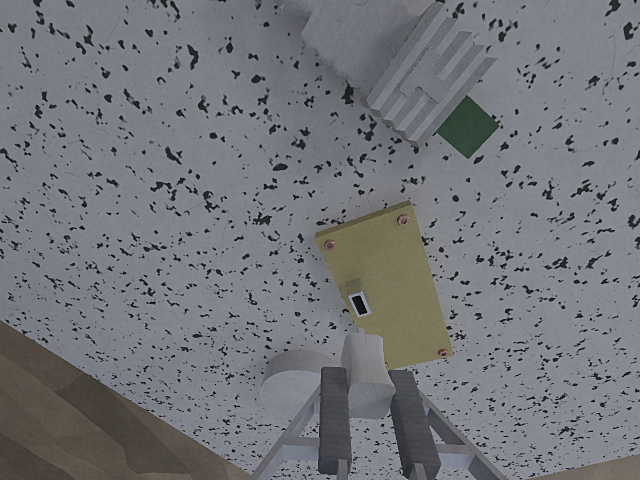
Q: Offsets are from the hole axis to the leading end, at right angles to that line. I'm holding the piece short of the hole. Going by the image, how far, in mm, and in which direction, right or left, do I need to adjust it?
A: 1.8 mm, right
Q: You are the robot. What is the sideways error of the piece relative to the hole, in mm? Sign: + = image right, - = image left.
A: -1.8 mm
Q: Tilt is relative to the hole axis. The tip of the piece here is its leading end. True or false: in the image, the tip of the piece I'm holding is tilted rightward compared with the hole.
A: False
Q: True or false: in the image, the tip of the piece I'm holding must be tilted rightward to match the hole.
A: True
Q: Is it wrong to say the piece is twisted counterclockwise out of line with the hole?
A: Yes
